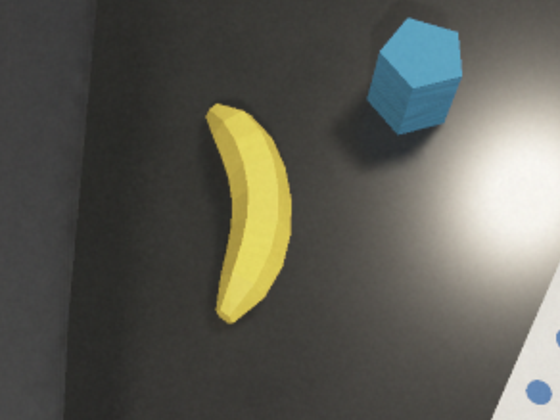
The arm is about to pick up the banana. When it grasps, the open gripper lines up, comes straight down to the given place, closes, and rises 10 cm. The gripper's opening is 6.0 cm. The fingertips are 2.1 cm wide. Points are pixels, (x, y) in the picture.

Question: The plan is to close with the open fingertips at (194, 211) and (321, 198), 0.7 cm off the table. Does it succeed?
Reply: Yes
